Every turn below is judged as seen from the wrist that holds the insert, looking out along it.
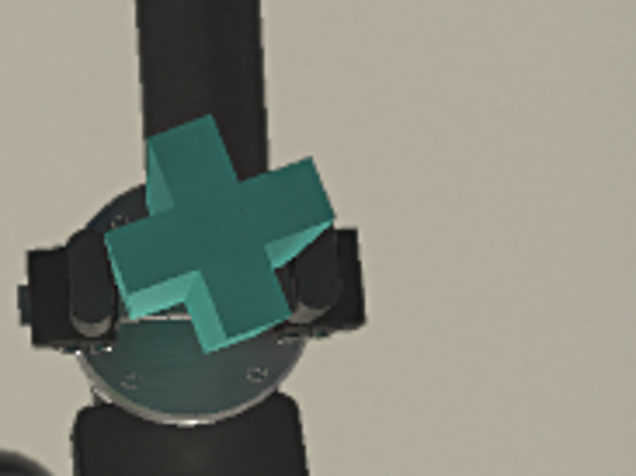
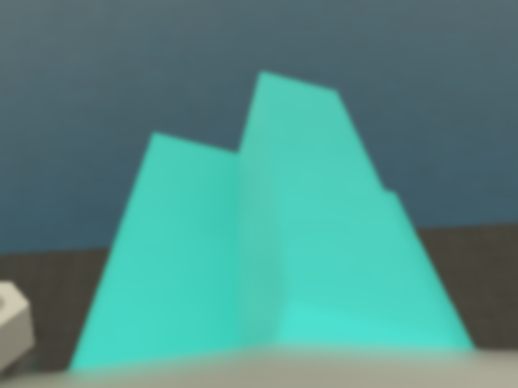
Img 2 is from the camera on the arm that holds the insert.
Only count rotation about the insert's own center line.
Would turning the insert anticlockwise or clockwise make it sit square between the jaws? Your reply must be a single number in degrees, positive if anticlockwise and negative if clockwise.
17
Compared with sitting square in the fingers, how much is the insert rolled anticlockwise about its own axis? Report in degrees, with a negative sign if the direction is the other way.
-17
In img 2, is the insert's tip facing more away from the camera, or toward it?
Away
